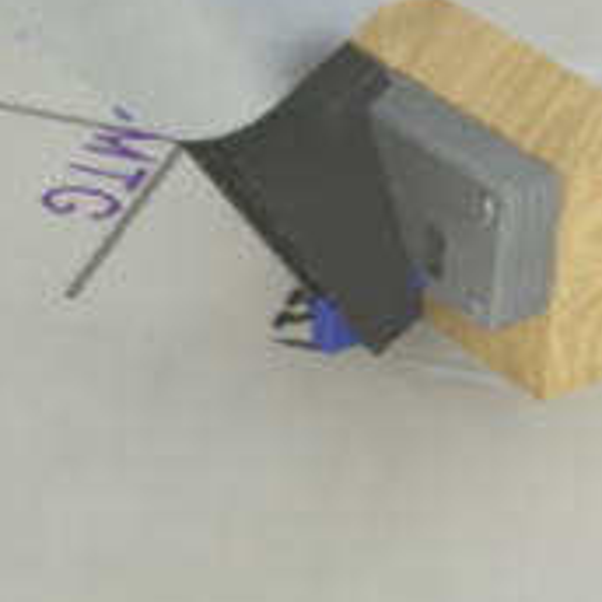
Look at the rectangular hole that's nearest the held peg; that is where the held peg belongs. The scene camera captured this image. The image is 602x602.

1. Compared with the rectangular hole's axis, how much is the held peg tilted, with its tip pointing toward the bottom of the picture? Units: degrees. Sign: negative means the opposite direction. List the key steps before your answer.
Tip at (416, 293)
20 mm back along its center line: (343, 318)
If it were straight, that would be at (343, 318)
The difference has a component of 0.0 px toward the bottom of the picture
At about 4.79 px/mm, that's 0.0 / 4.79 = 0.0 mm
Its rear end leans asin(0.0 / 20) = 0° that way
=> 0
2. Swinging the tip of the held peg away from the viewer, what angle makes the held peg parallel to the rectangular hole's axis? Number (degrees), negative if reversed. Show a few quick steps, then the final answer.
If it were straight, the held peg would be seen about 55° from end-on
It's seen about 55° from end-on
Its rear end leans 55 - 55 = 0°
=> 0
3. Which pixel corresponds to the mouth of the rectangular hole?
(433, 251)
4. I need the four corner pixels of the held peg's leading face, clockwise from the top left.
(410, 266), (426, 277), (421, 319), (406, 307)
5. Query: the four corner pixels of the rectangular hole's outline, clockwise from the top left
(426, 222), (445, 234), (440, 281), (422, 268)
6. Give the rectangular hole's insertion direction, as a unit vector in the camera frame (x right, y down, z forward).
[0.80, -0.21, 0.56]
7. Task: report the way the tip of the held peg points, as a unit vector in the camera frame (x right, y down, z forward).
[0.80, -0.21, 0.56]
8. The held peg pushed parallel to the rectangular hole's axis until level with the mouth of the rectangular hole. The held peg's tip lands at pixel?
(444, 283)
